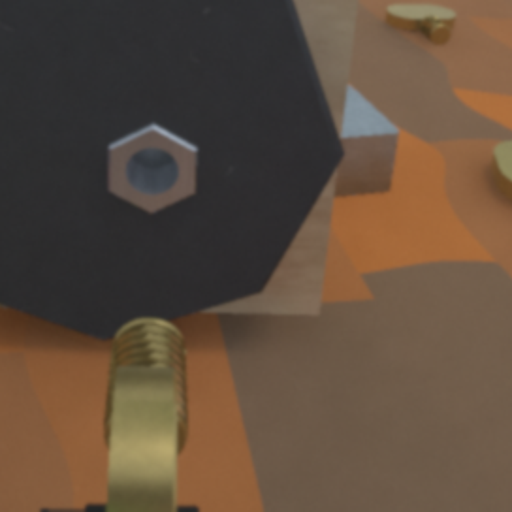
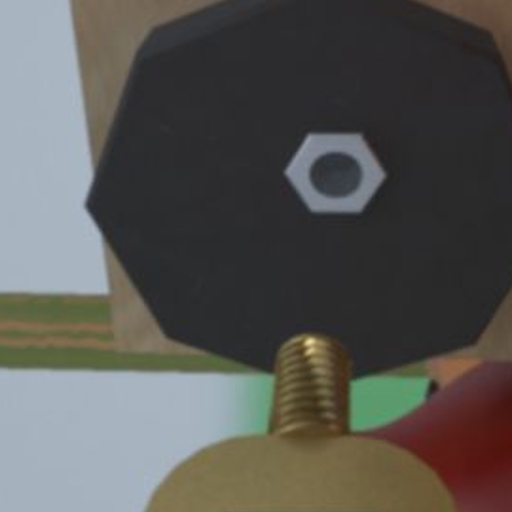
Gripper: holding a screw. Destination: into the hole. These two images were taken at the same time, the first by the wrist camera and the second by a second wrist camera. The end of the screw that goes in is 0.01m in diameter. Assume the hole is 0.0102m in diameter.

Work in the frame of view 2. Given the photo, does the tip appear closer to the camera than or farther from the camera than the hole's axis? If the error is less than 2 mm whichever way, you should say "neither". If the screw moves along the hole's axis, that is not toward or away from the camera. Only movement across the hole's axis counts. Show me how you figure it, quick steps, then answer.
View 2: tip at (313, 361), hole at (336, 175)
View 1: tip at (148, 346), hole at (152, 171)
Let g be the gap along the axis, d the offset away from view 2's camera, and s the offset to the right in view 2
s ≈ -1.7 mm
In view 2 it looks 24.3 mm out along the axis: 0.51 g + 0.86 d + 0.01 s = 24.3
In view 1 it looks 0.6 mm across the axis (right is positive): -1.0 d - 0.04 s = 0.6
Solving: g = 48.6 mm, d = -0.5 mm
Answer: neither
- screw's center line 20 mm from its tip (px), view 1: (144, 477)
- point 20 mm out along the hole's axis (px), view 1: (149, 231)
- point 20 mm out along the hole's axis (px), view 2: (332, 237)
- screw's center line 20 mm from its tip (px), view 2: (304, 497)
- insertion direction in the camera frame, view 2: [0.03, -0.39, 0.92]
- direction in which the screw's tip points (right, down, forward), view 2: [0.03, -0.39, 0.92]
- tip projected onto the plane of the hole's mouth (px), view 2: (327, 172)
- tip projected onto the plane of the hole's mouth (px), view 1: (155, 164)
